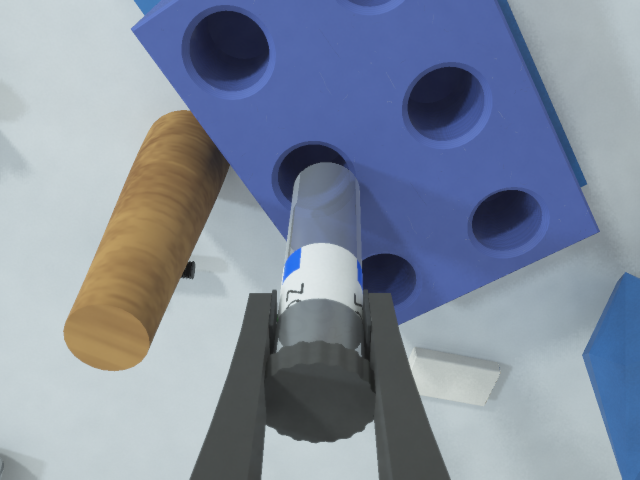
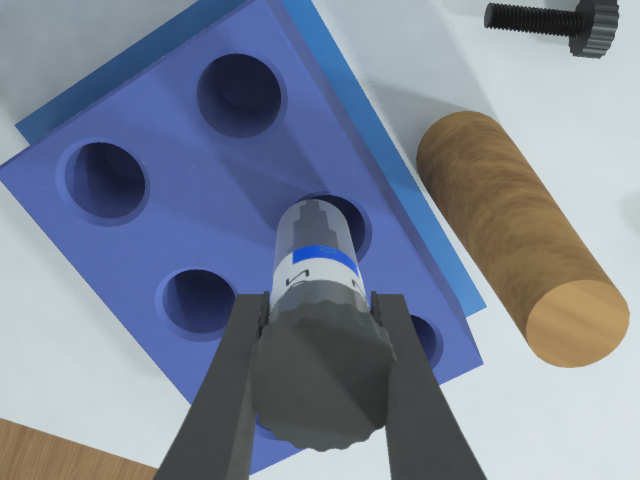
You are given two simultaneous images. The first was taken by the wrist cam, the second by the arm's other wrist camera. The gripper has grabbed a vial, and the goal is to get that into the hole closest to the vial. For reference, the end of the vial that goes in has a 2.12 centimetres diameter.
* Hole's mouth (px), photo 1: (313, 180)
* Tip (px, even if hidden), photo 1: (326, 189)
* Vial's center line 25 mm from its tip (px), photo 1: (324, 235)
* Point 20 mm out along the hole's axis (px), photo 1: (313, 209)
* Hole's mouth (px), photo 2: (326, 233)
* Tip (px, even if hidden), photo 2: (312, 233)
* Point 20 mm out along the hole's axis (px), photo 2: (327, 262)
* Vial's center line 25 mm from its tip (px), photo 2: (315, 262)
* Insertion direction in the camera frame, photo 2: [0.00, -0.41, 0.91]
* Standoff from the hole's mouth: 3.2 mm
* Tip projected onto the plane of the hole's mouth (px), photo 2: (313, 228)
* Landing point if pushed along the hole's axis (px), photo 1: (326, 185)

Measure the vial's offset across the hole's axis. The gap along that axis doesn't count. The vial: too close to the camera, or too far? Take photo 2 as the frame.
Too close

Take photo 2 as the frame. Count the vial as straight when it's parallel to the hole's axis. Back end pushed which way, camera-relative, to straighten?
Away from the camera.

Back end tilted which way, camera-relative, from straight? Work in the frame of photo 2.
Toward the camera.

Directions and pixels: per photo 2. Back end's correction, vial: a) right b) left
b

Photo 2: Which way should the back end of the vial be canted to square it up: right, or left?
It should be canted left.

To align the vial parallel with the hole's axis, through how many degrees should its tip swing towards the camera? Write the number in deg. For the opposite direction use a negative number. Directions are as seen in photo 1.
-6

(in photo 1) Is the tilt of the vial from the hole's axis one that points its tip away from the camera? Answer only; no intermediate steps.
No
